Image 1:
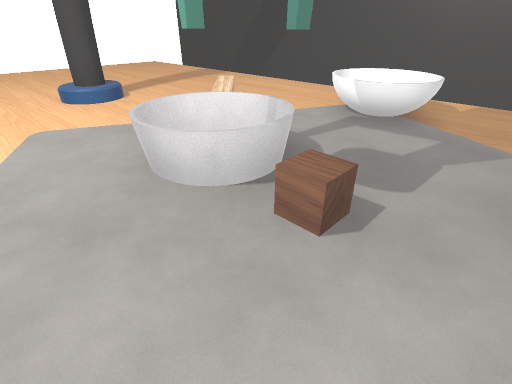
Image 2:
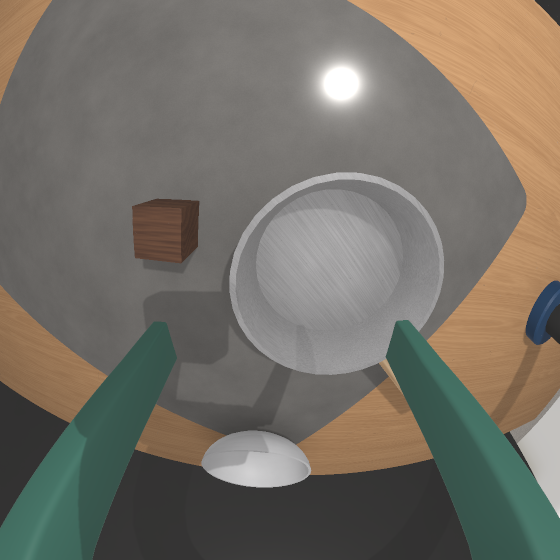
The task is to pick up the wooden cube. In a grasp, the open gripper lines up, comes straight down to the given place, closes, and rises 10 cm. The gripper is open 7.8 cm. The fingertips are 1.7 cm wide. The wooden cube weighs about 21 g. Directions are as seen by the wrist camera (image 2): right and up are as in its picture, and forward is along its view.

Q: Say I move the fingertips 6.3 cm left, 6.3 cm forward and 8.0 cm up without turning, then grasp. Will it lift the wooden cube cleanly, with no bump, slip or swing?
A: No

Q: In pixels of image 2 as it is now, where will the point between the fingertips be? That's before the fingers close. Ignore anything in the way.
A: [183, 188]

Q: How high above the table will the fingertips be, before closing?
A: 0.7 cm

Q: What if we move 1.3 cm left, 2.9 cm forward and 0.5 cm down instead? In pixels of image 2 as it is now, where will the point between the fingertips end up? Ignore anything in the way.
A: [251, 339]

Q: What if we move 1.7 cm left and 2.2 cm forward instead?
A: [240, 331]

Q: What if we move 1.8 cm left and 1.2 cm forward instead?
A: [234, 336]

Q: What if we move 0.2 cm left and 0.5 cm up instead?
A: [276, 331]

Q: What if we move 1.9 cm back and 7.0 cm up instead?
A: [281, 116]

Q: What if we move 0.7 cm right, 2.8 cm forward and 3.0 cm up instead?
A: [297, 261]

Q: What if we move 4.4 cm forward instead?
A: [280, 322]

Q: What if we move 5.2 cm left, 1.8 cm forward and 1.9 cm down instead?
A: [165, 370]
